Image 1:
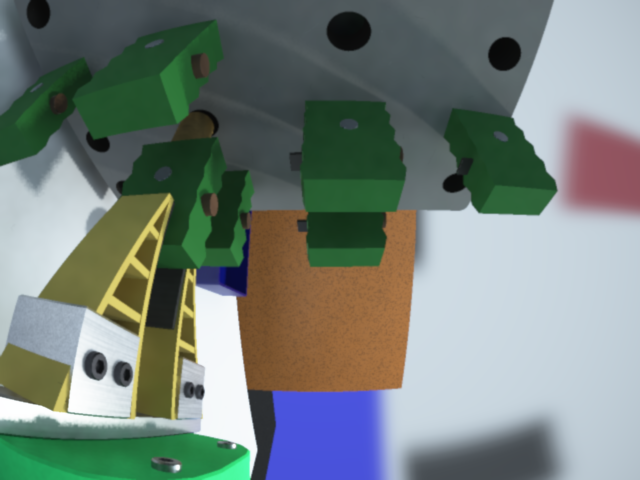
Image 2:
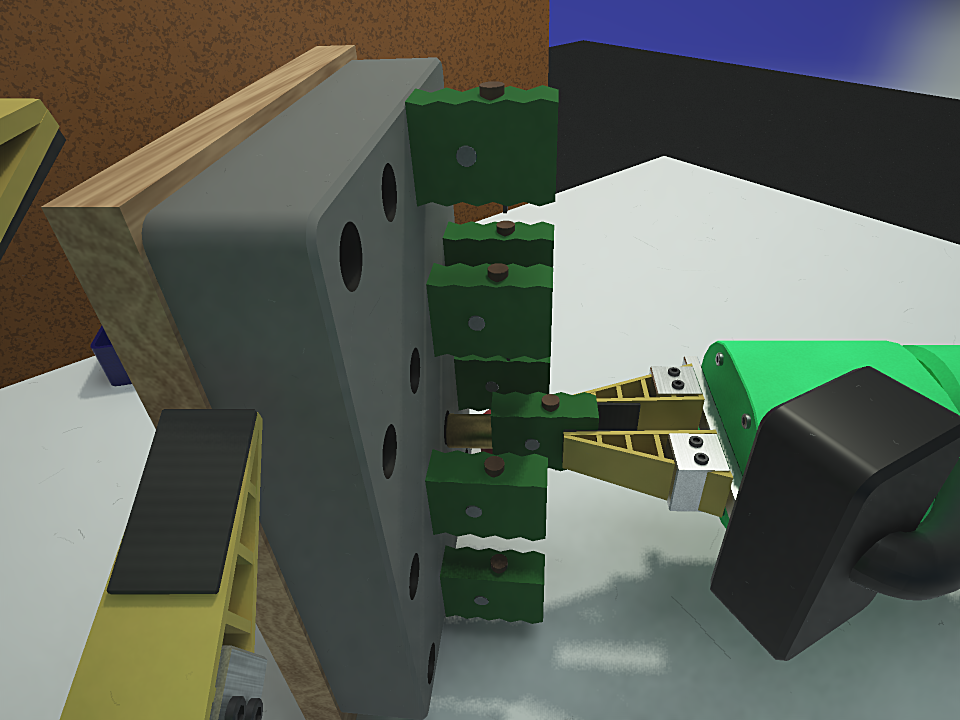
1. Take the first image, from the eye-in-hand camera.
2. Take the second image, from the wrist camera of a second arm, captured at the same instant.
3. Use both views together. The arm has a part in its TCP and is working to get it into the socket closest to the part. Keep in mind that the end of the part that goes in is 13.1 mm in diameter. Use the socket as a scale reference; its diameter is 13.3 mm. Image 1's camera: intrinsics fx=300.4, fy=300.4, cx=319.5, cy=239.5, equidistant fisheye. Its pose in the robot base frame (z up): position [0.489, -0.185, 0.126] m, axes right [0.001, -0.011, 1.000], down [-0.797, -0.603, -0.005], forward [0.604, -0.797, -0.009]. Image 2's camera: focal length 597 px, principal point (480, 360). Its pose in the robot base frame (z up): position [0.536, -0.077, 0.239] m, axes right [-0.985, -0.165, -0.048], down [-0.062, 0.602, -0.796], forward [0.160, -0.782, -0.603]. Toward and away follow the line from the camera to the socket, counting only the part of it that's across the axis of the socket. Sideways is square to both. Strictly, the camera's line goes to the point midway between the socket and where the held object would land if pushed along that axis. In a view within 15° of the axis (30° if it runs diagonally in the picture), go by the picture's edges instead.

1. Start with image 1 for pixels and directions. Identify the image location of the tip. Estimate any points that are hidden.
(197, 125)

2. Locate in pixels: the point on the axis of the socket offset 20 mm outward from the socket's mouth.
(185, 158)

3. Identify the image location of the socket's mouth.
(202, 124)

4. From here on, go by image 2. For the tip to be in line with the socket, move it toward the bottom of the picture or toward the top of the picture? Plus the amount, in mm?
up, 1.2 mm

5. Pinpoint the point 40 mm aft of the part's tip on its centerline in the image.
(553, 432)

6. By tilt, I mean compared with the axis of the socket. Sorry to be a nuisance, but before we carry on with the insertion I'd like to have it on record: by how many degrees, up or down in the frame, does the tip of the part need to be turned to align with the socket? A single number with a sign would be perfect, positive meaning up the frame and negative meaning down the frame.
+1.7°

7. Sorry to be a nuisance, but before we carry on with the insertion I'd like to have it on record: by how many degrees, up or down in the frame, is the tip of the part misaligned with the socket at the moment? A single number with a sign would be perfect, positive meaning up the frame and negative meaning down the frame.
-1.7°

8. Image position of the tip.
(448, 430)

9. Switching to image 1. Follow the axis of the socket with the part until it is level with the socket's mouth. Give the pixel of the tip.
(198, 124)

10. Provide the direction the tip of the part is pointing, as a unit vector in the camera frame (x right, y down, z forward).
[0.00, -0.85, 0.52]

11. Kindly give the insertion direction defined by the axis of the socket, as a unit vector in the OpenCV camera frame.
[0.00, -0.83, 0.56]

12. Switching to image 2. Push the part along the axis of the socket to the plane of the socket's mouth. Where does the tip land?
(447, 430)

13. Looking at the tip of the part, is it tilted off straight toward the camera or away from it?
Toward

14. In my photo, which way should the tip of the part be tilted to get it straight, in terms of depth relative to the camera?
Away from the camera

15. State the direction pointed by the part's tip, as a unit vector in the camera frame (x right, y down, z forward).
[-1.00, 0.00, 0.08]

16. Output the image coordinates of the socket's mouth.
(447, 427)

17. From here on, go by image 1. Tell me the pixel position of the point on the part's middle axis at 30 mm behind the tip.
(173, 184)

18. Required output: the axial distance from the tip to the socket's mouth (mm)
0.4 mm

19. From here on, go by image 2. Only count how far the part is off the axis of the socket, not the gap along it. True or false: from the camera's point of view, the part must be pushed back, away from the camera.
False
